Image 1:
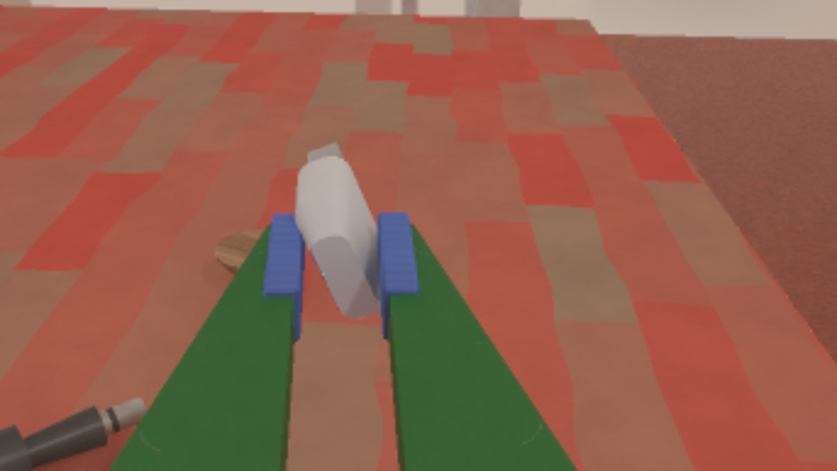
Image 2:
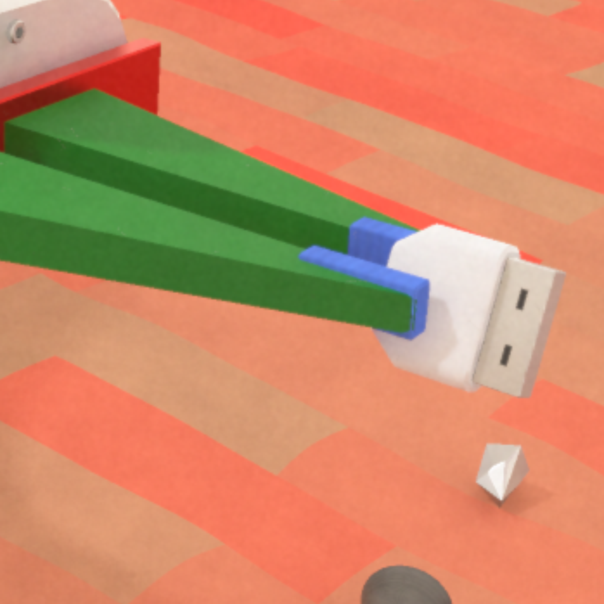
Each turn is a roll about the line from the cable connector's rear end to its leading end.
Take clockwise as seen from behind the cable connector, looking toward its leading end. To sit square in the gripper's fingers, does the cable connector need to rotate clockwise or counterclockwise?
Clockwise
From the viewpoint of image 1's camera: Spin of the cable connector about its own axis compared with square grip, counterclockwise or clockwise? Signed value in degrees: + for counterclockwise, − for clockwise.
22
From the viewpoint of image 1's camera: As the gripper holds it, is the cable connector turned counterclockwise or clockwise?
Counterclockwise
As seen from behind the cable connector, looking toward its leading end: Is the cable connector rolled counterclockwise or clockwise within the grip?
Counterclockwise
